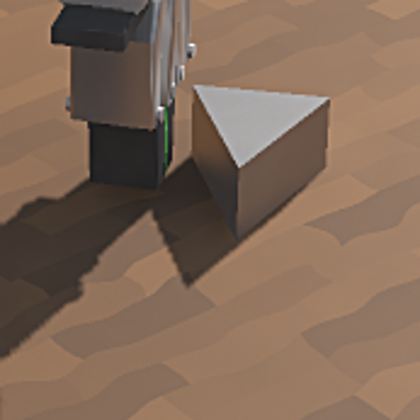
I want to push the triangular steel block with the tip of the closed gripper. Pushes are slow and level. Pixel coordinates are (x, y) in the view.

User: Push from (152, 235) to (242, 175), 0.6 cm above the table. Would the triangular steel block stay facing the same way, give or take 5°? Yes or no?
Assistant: No
